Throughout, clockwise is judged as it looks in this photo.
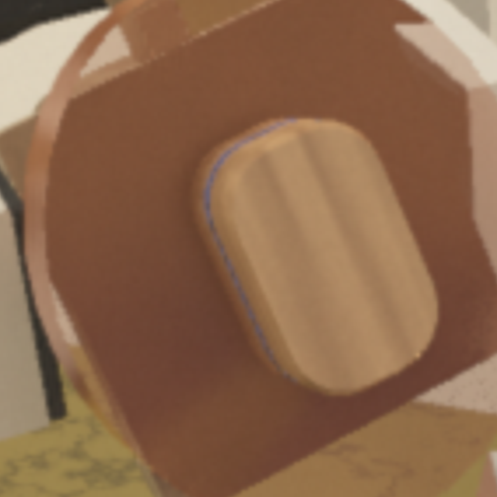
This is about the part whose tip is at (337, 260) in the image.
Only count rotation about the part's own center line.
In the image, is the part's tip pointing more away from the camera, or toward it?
toward
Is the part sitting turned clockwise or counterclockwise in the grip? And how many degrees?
11° counterclockwise
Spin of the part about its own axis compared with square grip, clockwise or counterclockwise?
counterclockwise
